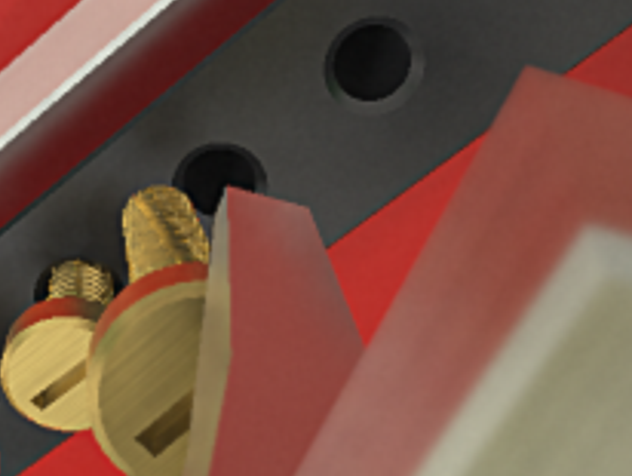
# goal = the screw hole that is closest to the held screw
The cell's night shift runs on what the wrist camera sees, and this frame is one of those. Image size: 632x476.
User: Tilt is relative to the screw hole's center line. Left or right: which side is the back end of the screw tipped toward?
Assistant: Right
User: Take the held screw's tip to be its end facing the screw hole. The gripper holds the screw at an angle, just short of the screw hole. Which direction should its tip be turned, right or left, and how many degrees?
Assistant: Right, 4 degrees
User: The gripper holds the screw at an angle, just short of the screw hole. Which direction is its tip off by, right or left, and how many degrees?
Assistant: Left, 4 degrees
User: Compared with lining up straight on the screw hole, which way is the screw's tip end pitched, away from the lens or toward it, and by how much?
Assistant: Away from the lens, 12°
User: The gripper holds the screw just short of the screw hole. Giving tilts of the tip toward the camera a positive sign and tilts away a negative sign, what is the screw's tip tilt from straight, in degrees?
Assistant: -12°
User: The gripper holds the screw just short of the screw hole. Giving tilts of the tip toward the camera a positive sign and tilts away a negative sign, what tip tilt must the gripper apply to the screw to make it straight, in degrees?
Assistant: +12°
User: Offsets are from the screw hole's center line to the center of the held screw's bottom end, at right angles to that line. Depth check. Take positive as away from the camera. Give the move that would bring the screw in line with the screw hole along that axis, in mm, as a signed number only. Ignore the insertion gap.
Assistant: +2.8
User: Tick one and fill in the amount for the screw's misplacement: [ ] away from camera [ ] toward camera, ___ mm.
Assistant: Toward camera, 2.8 mm
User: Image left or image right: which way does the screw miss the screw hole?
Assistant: Image left
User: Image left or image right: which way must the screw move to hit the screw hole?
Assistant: Image right
